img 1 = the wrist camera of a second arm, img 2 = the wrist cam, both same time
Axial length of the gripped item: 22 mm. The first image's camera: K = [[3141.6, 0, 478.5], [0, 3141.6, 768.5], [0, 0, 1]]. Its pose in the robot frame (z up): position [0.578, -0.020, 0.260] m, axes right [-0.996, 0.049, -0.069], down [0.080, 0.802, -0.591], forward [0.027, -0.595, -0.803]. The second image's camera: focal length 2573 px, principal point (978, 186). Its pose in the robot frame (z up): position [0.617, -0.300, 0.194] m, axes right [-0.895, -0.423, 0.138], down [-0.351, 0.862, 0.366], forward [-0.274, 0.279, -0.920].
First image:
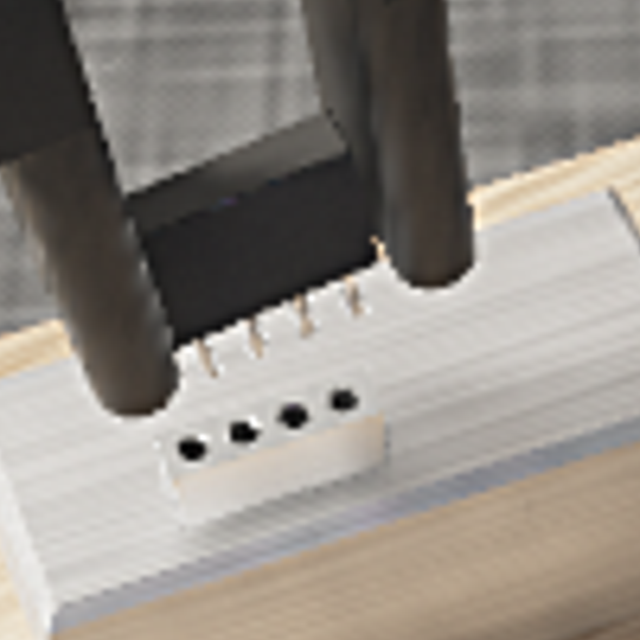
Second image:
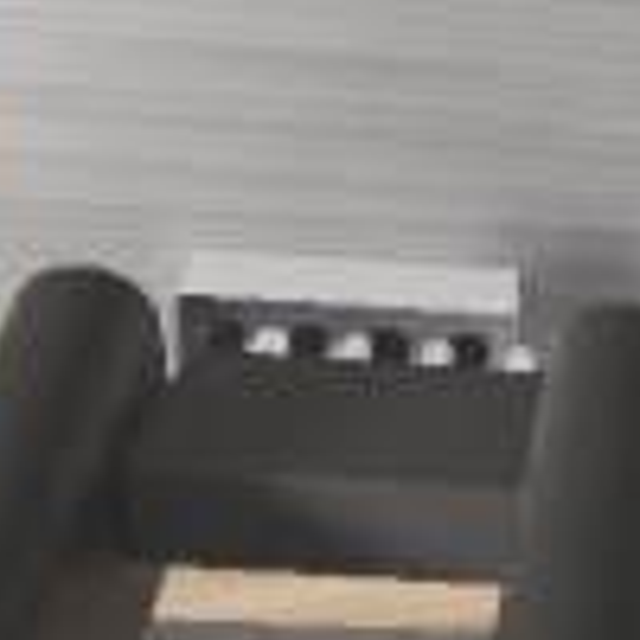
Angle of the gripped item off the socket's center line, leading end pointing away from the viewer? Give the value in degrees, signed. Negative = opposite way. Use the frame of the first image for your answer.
2

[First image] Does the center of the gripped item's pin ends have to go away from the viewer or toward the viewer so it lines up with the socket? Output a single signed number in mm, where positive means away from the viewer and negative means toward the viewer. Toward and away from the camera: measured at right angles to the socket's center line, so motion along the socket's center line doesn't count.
-4

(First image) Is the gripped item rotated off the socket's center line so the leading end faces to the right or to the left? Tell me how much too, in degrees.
Right, 6°

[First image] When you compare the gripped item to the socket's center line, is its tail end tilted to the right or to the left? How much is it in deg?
Left, 6°

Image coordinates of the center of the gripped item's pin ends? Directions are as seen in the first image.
(283, 340)

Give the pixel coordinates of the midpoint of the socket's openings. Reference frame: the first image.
(268, 423)

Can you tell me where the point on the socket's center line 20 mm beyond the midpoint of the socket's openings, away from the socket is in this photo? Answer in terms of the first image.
(241, 273)

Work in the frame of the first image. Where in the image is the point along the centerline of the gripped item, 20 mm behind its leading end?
(235, 192)

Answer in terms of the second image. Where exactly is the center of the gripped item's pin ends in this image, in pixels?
(397, 353)

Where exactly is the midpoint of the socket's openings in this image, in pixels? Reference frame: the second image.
(348, 349)

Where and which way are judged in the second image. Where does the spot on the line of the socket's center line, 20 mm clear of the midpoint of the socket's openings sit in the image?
(318, 497)

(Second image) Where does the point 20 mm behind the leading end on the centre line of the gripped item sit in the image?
(333, 508)

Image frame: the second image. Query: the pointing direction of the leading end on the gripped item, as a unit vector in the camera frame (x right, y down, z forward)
[-0.04, -0.36, 0.93]

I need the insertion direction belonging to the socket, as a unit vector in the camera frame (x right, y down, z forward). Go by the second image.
[-0.14, -0.37, 0.92]

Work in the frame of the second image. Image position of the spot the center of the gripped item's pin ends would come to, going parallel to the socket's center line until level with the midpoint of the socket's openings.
(404, 307)

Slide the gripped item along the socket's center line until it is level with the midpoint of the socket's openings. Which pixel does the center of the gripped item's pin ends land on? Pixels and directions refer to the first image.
(291, 390)

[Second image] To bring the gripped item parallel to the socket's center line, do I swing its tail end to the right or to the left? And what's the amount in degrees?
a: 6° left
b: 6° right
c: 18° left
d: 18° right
b

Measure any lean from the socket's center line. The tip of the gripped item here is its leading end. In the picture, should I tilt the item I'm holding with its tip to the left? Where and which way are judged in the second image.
Yes
